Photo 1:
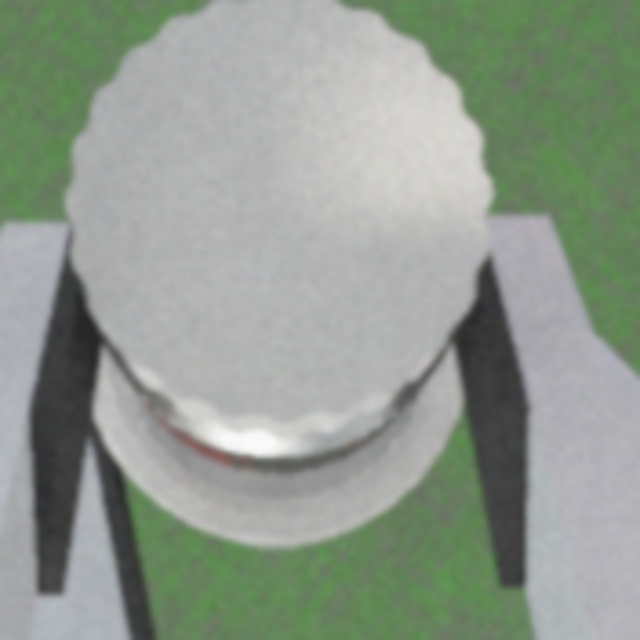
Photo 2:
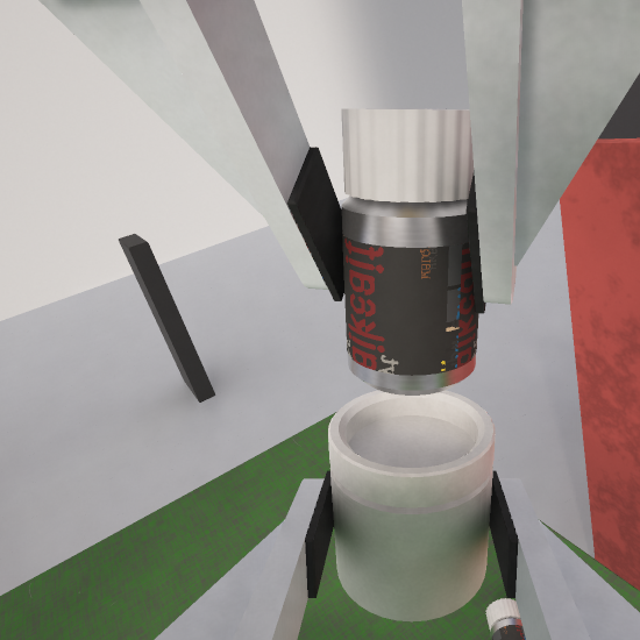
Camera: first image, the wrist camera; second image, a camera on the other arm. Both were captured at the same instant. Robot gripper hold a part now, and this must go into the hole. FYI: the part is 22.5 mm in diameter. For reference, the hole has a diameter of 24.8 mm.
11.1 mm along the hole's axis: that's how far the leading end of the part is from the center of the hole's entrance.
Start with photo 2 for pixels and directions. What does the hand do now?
It's lined up and straight, so guide it straight in.
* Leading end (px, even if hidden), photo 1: (275, 310)
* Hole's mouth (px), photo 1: (275, 328)
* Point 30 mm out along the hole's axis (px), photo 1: (274, 269)
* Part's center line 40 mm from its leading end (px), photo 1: (278, 208)
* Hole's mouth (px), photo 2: (411, 424)
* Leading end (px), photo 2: (411, 370)
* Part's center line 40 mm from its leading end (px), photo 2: (413, 132)
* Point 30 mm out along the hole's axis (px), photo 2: (411, 267)
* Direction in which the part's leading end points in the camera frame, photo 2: [-0.01, 0.93, 0.38]
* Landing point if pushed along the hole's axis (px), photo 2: (411, 424)
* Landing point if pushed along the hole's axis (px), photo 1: (275, 329)

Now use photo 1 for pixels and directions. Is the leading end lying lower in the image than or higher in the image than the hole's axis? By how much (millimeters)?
0.0 mm
